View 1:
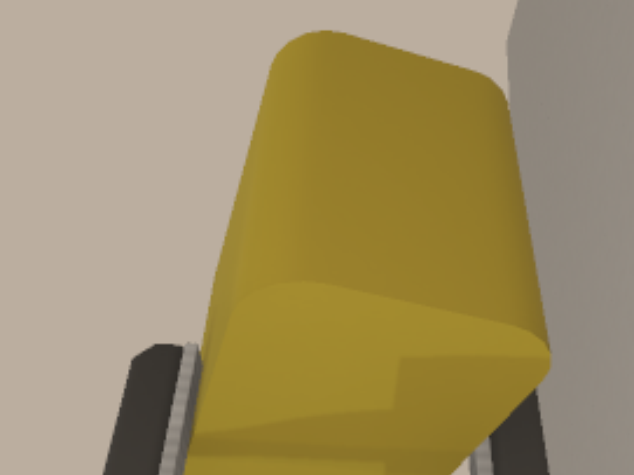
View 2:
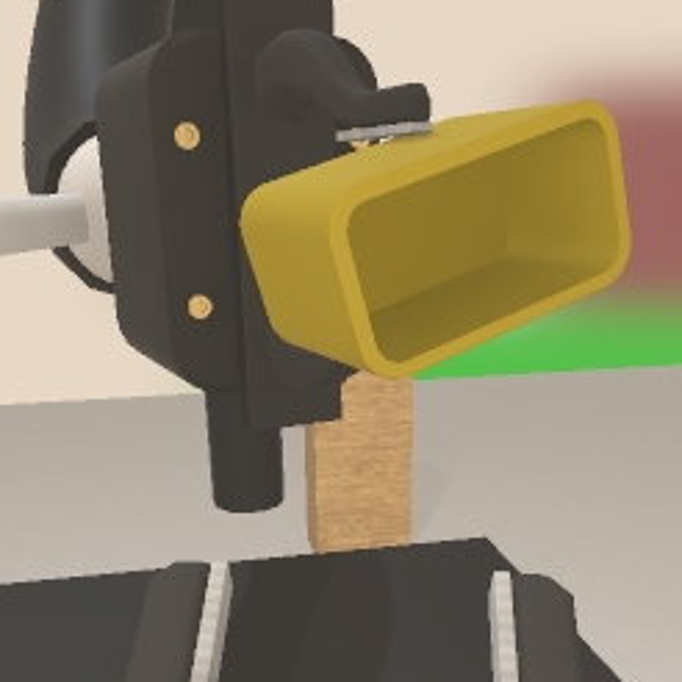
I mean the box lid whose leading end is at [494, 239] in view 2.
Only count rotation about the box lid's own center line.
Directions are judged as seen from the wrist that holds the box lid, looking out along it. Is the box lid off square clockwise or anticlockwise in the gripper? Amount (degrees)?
Clockwise, 16.3 deg
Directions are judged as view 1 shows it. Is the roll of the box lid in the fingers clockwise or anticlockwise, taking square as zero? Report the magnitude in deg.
Clockwise, 16.3 deg
